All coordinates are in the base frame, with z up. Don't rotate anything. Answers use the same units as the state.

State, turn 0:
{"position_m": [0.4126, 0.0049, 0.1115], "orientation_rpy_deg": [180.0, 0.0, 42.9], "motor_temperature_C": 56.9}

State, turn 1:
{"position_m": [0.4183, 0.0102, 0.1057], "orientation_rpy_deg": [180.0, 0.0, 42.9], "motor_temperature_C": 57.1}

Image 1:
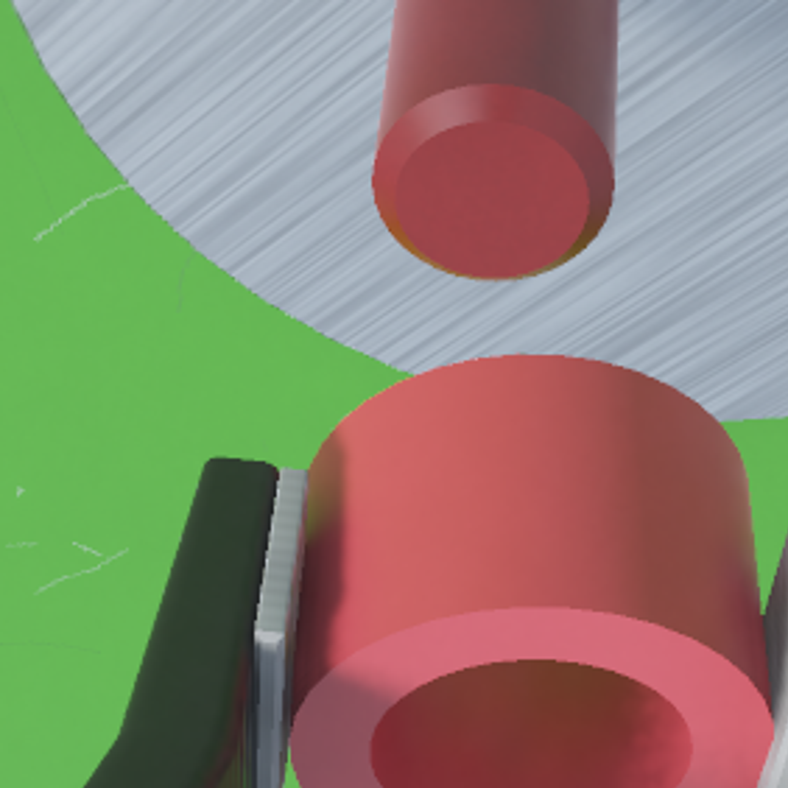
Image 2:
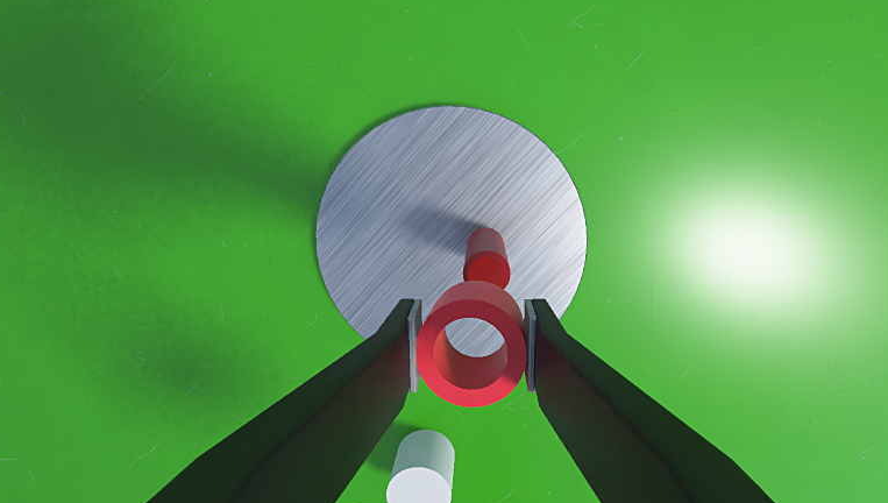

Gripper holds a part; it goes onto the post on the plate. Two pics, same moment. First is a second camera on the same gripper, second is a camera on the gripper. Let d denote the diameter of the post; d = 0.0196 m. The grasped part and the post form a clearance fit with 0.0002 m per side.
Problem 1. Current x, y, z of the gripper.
[0.4183, 0.0102, 0.1057]

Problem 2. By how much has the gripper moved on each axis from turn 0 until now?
[0.0057, 0.0053, -0.0058]

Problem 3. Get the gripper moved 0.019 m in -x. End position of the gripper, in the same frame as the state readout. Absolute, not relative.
[0.3993, 0.0102, 0.1057]
